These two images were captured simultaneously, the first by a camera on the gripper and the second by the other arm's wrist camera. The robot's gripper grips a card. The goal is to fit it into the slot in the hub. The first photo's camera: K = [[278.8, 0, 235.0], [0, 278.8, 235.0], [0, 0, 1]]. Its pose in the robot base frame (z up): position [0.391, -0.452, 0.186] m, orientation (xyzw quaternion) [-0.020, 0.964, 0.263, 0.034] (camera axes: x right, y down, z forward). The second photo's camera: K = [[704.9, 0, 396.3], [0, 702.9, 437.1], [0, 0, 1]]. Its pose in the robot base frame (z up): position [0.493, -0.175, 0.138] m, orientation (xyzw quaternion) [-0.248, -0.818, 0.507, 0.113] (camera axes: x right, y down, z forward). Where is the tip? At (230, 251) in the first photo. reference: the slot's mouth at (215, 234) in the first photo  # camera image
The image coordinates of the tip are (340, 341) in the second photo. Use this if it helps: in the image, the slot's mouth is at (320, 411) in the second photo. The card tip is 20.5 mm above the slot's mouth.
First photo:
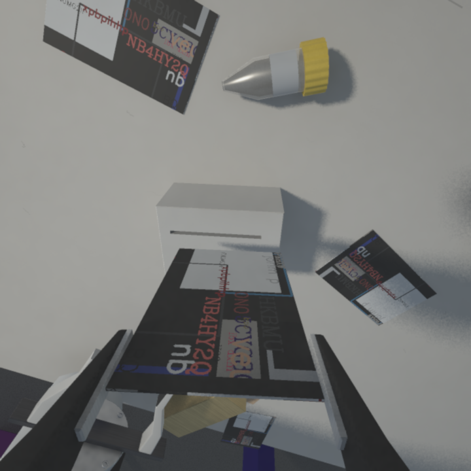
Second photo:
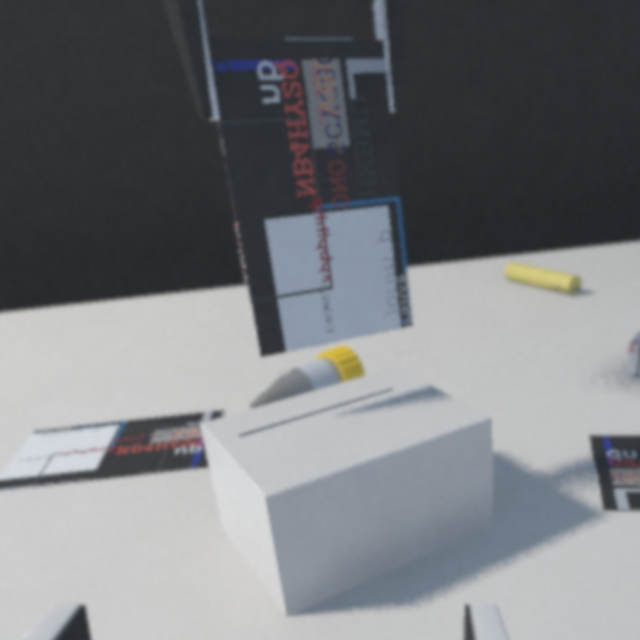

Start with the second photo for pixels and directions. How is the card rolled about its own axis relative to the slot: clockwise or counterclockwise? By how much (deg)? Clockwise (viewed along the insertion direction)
Clockwise, 1°
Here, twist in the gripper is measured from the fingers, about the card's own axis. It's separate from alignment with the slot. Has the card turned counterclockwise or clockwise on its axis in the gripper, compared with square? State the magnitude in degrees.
Clockwise, 2°
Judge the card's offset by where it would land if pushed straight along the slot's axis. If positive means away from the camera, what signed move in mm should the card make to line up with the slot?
-7 mm
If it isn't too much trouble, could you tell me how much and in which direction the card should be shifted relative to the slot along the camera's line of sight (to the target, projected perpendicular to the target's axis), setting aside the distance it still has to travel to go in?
7 mm toward the camera
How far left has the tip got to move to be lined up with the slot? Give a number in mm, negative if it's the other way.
9
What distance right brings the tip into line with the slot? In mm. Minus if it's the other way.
-9
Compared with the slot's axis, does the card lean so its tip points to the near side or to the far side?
Near side
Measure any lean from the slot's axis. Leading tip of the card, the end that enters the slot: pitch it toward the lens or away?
Away
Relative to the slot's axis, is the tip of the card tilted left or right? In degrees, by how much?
Right, 1°
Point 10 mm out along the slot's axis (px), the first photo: (212, 243)
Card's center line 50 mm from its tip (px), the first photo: (223, 307)
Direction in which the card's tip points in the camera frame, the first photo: [0.03, -0.36, 0.93]
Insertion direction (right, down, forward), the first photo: [0.08, -0.50, 0.86]
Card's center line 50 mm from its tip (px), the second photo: (317, 175)
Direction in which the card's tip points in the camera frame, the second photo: [0.11, 0.94, 0.31]
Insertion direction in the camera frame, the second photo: [0.07, 0.88, 0.46]
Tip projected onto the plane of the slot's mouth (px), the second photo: (346, 399)
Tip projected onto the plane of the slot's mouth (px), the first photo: (233, 232)
